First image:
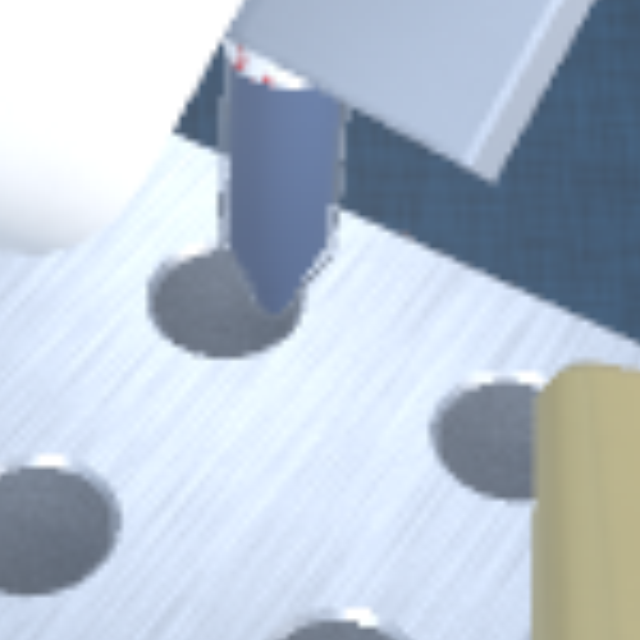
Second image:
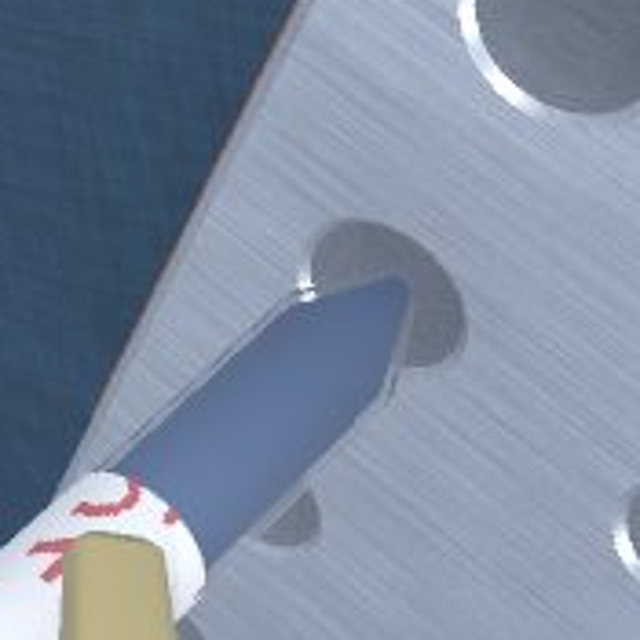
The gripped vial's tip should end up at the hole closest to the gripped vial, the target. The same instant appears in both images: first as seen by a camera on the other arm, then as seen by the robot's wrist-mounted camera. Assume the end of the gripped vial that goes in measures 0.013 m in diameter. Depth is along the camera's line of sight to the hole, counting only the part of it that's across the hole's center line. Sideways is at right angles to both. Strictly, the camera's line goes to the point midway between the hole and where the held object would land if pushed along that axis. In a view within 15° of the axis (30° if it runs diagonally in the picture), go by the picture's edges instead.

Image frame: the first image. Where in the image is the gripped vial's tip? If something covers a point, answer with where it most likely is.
[272, 309]
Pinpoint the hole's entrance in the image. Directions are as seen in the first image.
[225, 297]
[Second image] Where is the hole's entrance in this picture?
[380, 301]
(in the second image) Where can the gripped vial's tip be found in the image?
[401, 285]
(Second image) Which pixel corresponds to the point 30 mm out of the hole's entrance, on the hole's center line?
[202, 490]
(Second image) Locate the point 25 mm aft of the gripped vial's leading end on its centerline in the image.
[244, 437]
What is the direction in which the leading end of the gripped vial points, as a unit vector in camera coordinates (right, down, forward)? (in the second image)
[0.63, -0.51, 0.58]
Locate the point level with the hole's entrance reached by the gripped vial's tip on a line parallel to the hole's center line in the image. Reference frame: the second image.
[421, 265]
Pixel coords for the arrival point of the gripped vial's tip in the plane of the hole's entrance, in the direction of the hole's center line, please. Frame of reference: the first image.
[272, 329]
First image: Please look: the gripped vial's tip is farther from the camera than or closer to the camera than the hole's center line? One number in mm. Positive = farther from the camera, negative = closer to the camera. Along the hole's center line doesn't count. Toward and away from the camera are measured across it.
-4.8
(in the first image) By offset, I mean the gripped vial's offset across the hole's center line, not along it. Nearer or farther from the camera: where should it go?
farther
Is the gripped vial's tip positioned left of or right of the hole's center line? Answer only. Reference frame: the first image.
Right
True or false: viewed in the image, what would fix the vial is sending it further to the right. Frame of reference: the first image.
False
